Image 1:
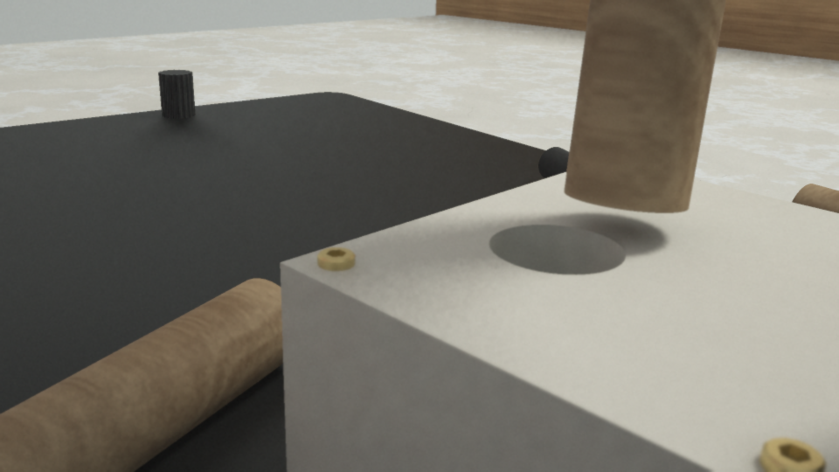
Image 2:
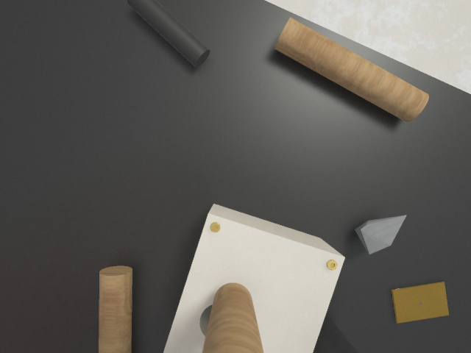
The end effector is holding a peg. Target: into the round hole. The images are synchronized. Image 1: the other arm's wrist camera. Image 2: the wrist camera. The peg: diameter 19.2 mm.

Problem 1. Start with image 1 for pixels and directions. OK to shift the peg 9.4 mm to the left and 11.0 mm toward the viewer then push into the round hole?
No. Swing the peg's rear end 7° toward the viewer, pivoting on its tip. Then make that move, and guide it straight in.
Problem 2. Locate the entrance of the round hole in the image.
(556, 247)
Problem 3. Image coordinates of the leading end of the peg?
(625, 199)
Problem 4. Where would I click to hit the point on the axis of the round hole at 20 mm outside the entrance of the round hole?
(570, 115)
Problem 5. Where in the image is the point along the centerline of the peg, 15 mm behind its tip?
(640, 103)
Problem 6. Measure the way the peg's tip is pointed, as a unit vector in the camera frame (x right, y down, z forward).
[-0.09, 0.97, 0.24]
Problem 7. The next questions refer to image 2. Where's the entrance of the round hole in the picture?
(219, 322)
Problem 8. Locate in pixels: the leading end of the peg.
(232, 302)
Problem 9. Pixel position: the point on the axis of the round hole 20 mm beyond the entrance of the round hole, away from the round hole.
(217, 344)
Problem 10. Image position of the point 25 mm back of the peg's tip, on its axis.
(232, 320)
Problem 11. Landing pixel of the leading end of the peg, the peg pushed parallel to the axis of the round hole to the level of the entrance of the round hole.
(232, 298)
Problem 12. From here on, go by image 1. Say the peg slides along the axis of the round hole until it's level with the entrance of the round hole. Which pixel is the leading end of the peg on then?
(621, 230)
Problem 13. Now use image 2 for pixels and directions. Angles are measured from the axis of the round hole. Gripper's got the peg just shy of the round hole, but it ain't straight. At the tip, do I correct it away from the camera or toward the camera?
Toward
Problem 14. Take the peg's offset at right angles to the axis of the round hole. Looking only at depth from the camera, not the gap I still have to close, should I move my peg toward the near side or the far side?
Toward the far side.
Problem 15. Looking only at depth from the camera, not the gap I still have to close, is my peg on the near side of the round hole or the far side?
It's on the near side.
